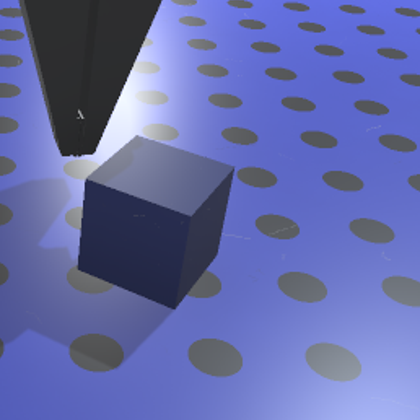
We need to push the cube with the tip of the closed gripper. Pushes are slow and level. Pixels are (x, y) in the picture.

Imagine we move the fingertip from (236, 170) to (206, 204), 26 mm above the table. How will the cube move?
It slides, and turns clockwise by about 30° (seen from above).
